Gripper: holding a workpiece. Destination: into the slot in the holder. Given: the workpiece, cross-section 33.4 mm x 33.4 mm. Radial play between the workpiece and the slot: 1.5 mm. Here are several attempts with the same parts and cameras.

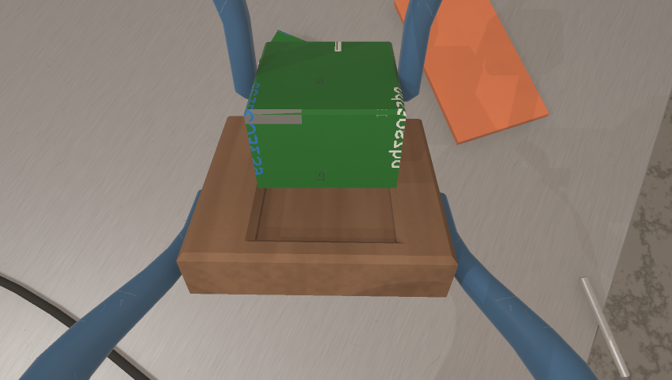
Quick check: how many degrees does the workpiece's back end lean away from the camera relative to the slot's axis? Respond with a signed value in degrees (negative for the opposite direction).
0
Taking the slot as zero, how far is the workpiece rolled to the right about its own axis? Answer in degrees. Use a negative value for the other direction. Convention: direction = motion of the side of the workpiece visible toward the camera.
0
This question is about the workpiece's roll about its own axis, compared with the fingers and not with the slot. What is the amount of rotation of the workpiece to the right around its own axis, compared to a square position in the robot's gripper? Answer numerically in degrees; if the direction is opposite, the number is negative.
0
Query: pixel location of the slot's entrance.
x=327, y=186
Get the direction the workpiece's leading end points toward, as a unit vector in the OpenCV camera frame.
[0.01, 0.72, 0.70]
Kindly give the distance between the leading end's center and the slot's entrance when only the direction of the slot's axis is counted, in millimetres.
11.5 mm

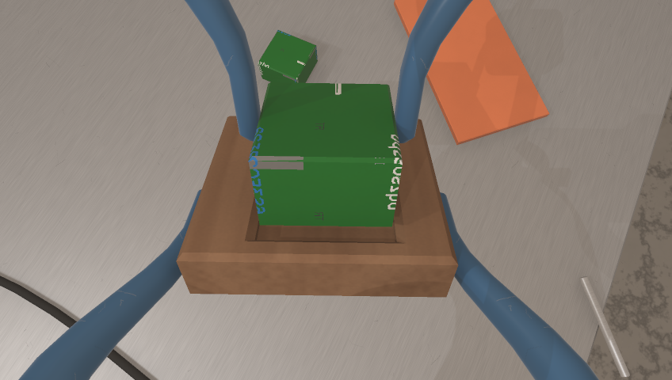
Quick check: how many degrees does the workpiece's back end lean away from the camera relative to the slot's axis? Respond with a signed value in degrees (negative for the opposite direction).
0
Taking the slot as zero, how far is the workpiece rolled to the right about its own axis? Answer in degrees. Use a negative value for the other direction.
0
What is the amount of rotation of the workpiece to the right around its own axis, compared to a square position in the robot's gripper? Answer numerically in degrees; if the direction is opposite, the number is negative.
0
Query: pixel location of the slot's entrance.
x=327, y=186
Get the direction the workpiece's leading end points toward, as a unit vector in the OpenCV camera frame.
[-0.01, 0.72, 0.69]
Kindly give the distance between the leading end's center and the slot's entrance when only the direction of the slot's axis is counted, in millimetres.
1.3 mm

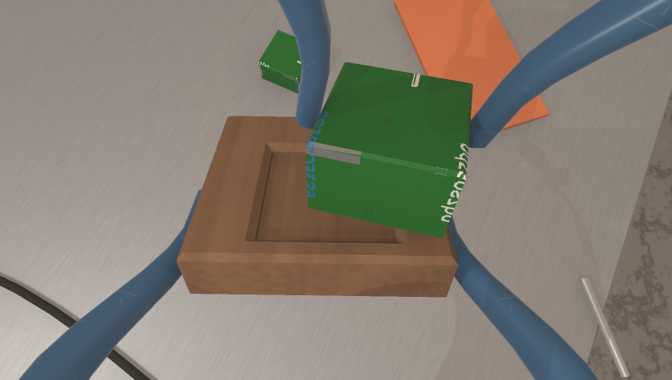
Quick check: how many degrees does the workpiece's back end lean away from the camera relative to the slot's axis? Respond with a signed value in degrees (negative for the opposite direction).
-5
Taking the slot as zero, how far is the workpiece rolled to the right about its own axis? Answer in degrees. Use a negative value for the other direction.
-14
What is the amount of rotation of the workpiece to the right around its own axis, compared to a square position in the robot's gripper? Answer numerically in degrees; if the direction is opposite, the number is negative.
-16
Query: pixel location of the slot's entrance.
x=327, y=186
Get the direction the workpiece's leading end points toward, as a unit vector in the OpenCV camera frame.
[-0.03, 0.65, 0.76]
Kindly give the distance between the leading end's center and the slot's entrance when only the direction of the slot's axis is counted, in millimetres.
6.2 mm

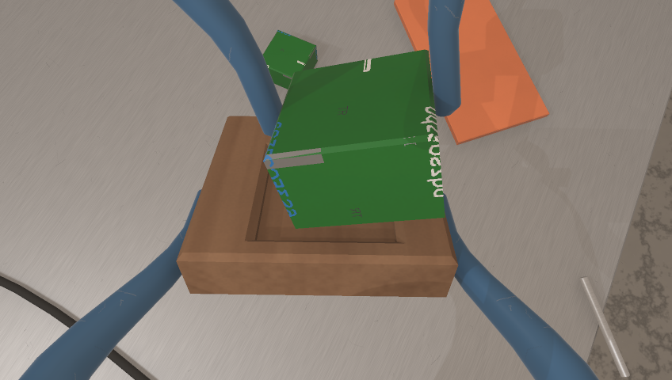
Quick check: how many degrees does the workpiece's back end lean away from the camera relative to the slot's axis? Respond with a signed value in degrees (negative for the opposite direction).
-1
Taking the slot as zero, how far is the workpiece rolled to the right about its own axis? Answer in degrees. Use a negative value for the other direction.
-6
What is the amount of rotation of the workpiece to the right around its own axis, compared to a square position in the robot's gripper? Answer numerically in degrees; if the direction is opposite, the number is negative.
0
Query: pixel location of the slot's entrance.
x=327, y=186
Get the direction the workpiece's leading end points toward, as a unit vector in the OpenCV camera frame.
[0.24, 0.70, 0.68]
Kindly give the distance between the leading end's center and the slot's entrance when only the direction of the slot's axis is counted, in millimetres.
12.3 mm

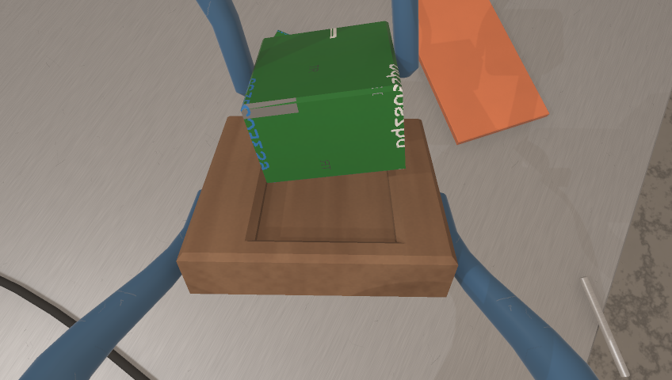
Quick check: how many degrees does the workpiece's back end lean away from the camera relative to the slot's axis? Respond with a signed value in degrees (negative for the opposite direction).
0
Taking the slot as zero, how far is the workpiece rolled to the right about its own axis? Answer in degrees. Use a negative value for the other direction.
0
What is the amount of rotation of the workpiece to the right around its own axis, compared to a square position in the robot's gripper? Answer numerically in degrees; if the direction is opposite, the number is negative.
0
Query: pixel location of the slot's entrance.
x=327, y=186
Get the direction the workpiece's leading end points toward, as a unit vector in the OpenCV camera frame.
[0.15, 0.71, 0.69]
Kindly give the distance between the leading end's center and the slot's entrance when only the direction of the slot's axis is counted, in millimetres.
14.4 mm
